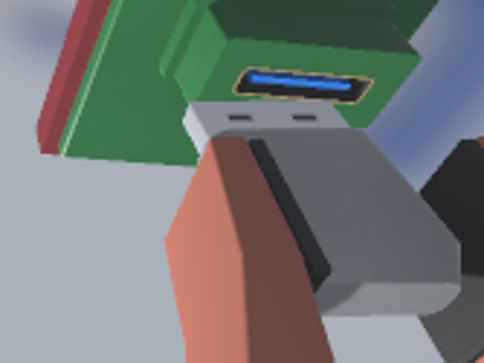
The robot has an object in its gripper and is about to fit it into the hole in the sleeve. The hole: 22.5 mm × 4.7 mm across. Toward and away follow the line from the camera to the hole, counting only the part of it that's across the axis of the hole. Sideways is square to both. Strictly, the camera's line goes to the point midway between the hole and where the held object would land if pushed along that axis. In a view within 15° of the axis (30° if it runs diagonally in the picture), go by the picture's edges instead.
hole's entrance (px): (302, 86)
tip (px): (254, 111)
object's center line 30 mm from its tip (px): (347, 248)
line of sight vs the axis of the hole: 46°
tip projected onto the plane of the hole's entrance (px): (232, 72)
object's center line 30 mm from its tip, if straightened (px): (336, 259)

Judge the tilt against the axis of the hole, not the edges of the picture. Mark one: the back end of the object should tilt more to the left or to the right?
left

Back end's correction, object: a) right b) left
b

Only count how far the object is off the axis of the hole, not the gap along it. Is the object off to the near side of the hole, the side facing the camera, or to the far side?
near

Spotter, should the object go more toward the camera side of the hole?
No

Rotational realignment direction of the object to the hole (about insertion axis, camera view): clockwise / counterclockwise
clockwise

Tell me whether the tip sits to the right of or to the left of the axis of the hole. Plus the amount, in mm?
left, 7.7 mm

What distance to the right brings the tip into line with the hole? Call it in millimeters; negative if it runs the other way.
+7.7
